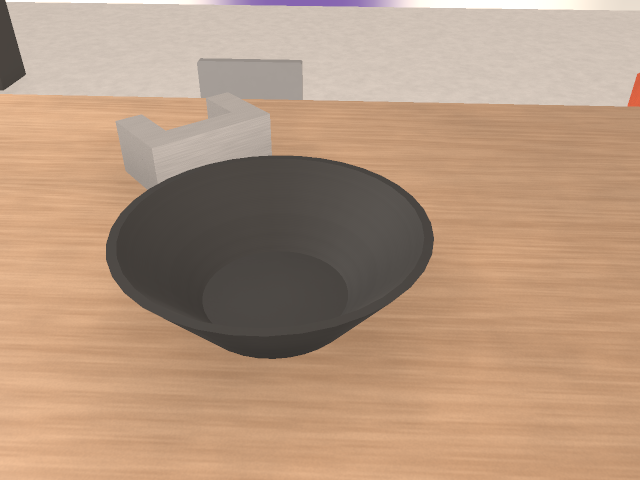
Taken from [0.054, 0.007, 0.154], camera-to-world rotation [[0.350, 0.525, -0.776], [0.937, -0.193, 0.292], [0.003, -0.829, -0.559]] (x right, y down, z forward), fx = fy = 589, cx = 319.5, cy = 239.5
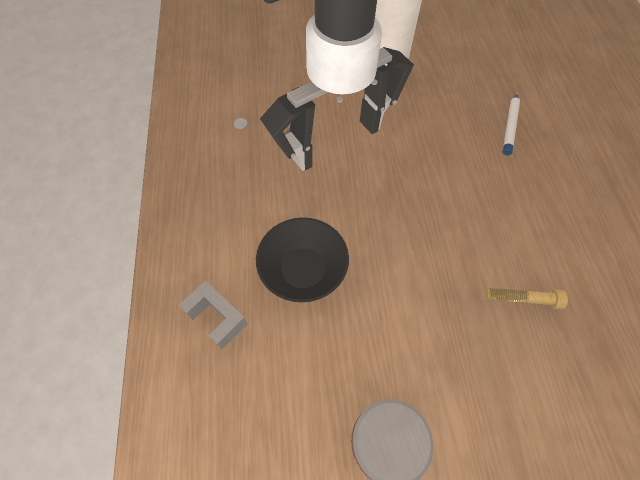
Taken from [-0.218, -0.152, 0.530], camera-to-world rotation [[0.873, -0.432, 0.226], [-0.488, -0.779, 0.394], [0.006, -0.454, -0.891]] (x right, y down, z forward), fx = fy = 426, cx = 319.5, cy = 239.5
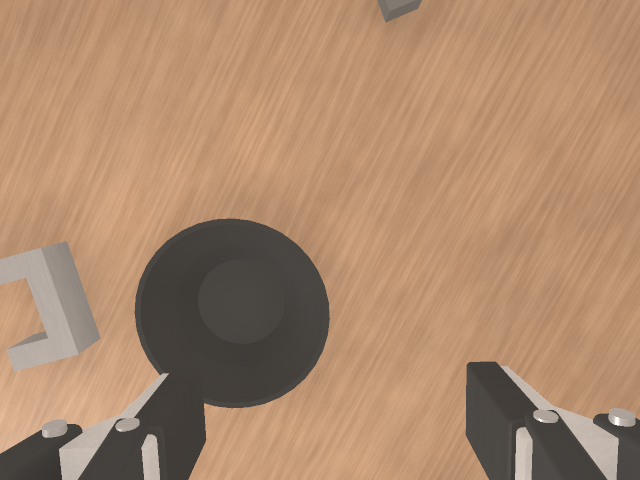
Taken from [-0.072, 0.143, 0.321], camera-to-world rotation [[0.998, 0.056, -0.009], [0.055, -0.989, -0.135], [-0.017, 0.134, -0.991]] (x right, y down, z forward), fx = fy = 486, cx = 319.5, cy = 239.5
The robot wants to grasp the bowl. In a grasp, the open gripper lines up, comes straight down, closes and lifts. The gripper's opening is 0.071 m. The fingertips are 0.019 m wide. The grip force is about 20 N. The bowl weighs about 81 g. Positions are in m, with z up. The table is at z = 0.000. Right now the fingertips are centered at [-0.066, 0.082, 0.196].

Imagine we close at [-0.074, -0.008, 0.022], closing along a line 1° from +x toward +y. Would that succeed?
No.
